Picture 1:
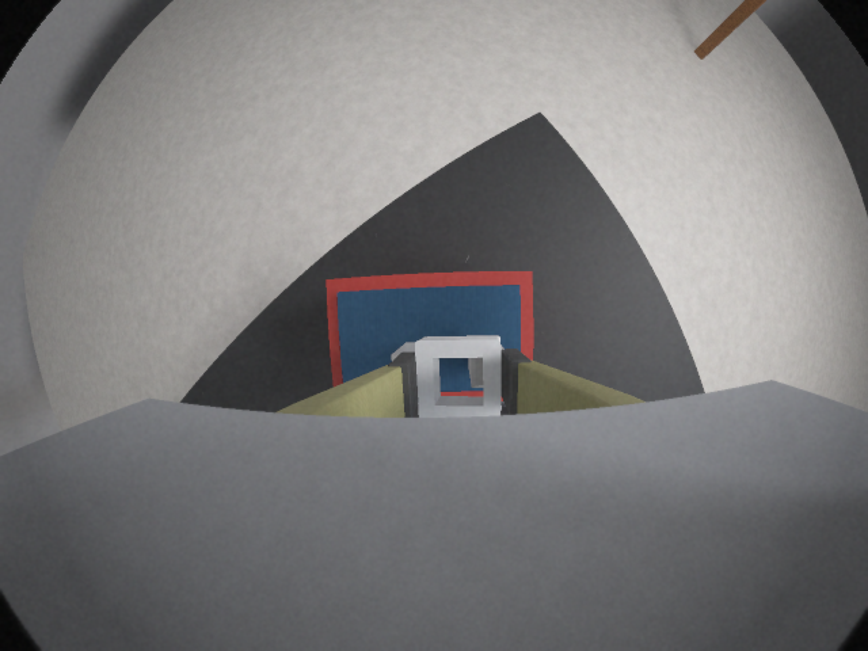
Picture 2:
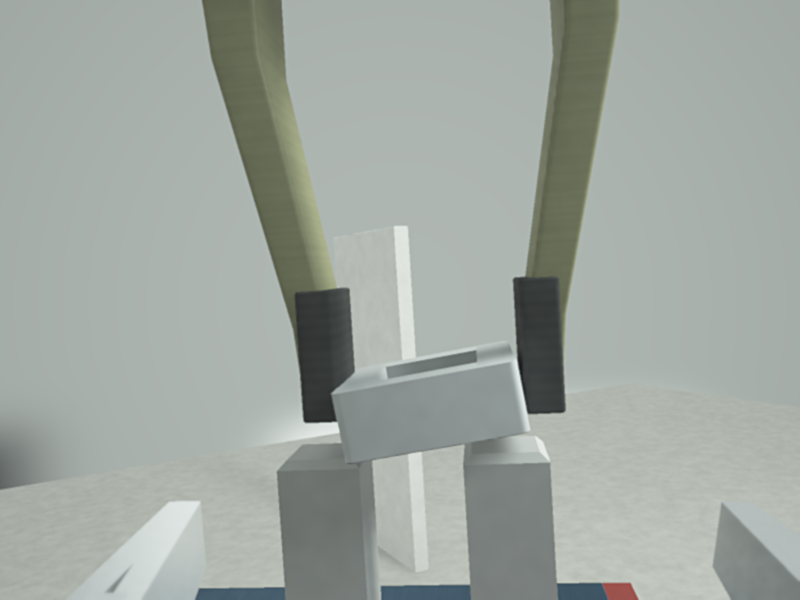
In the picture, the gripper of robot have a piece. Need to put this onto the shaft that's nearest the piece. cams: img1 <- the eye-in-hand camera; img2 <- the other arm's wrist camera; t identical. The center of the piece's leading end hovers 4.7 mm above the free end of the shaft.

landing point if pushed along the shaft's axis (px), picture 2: (441, 447)
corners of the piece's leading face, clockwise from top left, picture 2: (370, 424), (518, 397), (530, 433), (344, 465)
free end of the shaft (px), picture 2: (504, 444)
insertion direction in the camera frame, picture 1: [0.06, -0.11, 0.99]

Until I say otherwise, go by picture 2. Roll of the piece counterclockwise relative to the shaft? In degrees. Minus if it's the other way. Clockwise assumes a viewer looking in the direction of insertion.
0
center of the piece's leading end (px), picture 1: (462, 374)
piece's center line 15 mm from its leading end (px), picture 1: (458, 382)
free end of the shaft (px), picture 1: (489, 371)
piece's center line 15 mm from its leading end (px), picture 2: (428, 368)

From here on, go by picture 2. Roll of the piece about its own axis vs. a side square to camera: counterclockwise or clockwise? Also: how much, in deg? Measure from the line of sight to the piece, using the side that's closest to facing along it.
clockwise, 5°

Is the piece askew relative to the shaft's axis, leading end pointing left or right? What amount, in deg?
right, 8°

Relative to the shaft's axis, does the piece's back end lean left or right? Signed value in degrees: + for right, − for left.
-8
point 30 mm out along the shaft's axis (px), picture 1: (496, 385)
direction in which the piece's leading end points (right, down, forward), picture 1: [0.19, -0.12, 0.97]
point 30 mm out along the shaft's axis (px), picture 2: (497, 322)
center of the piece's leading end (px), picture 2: (440, 428)
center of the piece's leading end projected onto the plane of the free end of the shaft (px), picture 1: (461, 372)
